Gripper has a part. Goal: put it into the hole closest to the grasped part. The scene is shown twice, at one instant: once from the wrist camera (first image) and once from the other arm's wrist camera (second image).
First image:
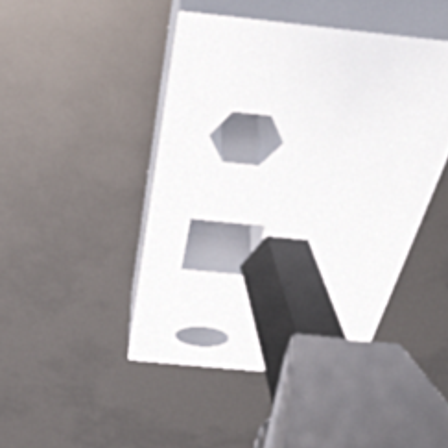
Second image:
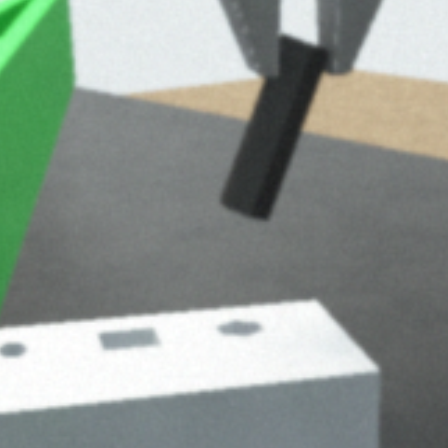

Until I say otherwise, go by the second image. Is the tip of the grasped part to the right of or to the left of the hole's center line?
right
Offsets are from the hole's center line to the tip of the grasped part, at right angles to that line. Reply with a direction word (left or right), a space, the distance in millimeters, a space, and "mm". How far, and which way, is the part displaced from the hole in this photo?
right 1.0 mm
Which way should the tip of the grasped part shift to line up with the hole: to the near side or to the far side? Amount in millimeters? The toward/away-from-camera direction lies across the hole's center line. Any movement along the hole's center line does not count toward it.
far side, 4.4 mm
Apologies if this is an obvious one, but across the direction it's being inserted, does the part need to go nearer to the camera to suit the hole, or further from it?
further
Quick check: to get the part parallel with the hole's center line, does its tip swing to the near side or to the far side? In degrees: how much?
far side, 3.6 degrees
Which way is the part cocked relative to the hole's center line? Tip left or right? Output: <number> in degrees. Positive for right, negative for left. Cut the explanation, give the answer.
-20.4
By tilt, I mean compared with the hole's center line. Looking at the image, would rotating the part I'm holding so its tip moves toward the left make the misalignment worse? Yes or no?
Yes
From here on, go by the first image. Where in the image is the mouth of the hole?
(246, 139)
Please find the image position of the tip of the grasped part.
(281, 270)
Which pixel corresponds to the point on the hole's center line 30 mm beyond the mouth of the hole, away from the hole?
(252, 266)
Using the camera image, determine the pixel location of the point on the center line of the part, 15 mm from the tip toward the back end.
(296, 317)
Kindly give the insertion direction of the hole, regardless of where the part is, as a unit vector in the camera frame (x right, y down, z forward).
[0.02, -0.76, 0.65]
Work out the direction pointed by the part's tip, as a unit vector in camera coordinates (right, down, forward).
[-0.05, -0.49, 0.87]
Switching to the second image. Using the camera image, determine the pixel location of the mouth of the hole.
(240, 328)
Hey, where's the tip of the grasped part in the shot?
(243, 211)
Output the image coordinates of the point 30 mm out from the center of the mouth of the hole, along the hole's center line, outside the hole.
(239, 207)
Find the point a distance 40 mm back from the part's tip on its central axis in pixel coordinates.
(302, 53)
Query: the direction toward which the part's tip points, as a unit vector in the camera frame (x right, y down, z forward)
[-0.35, 0.94, 0.01]
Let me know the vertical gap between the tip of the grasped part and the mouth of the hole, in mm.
30.2 mm
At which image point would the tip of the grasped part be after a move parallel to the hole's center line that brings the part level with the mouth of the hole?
(244, 334)
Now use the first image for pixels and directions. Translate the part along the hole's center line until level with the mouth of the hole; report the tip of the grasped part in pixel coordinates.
(271, 142)
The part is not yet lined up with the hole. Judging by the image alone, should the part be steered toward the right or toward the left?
Toward the left
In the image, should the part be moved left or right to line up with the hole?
Left
